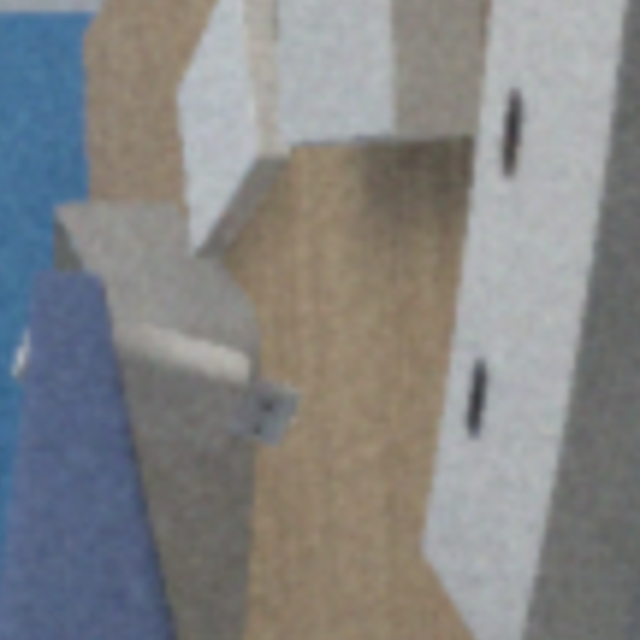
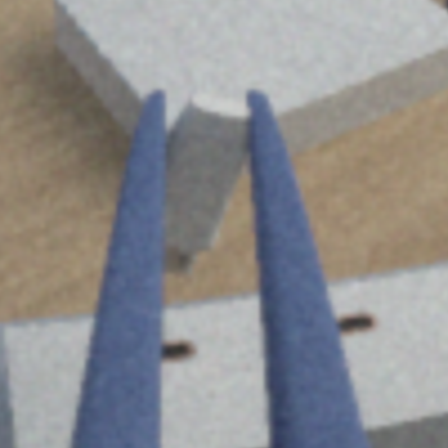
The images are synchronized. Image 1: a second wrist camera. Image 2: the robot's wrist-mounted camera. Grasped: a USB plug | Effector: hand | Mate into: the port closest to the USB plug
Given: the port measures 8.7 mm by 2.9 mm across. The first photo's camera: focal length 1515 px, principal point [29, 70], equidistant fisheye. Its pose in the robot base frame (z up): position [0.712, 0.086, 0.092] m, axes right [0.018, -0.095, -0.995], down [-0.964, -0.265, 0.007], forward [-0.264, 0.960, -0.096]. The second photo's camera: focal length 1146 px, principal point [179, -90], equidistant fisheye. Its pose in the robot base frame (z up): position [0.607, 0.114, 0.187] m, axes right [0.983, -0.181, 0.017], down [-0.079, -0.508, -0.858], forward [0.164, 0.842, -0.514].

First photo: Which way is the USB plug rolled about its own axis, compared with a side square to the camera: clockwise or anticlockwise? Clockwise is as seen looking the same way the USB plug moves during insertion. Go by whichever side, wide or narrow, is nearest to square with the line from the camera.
Clockwise
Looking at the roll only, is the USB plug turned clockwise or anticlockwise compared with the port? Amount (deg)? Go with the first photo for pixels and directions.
10 deg clockwise
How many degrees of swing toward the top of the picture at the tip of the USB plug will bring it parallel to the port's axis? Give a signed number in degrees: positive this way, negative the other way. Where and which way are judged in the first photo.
18
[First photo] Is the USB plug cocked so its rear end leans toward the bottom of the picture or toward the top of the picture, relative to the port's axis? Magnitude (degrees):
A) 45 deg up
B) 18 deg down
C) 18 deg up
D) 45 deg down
C
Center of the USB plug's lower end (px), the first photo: [288, 418]
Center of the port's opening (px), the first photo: [477, 399]
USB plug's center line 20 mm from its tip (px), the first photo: [123, 371]
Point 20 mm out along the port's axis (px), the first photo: [316, 410]
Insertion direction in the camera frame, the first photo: [1.00, -0.01, 0.10]
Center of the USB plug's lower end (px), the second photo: [165, 269]
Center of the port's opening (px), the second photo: [166, 352]
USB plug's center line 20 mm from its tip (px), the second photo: [199, 168]
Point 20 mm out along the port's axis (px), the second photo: [167, 279]
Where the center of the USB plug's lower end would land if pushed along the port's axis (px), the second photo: [164, 356]
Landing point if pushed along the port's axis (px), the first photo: [478, 406]
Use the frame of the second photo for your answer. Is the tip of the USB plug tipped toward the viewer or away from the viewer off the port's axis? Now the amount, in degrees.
11 deg toward
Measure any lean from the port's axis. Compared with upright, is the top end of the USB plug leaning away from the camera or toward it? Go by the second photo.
away
